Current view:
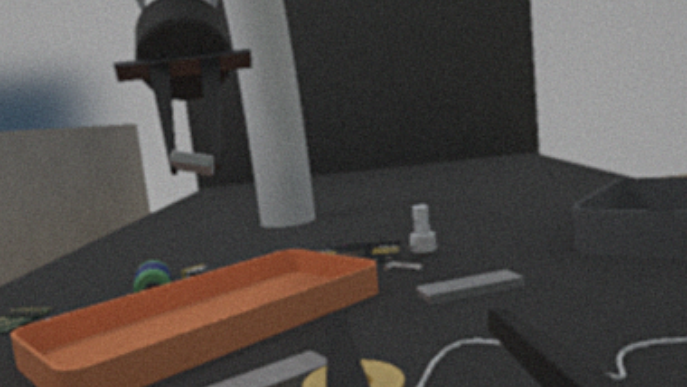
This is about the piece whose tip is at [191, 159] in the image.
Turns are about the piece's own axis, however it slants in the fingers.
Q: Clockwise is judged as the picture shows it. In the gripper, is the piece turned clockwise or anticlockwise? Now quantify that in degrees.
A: clockwise, 16°
